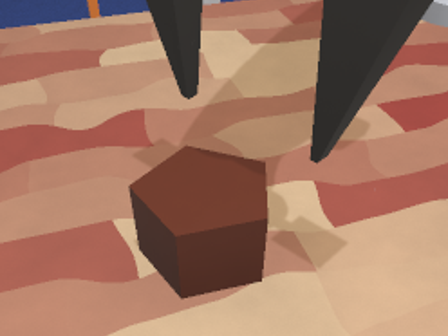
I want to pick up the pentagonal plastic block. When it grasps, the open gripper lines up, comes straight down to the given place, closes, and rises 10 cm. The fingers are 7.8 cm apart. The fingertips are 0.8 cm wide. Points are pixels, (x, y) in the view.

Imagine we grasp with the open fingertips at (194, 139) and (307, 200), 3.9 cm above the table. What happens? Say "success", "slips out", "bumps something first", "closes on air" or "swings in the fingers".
slips out
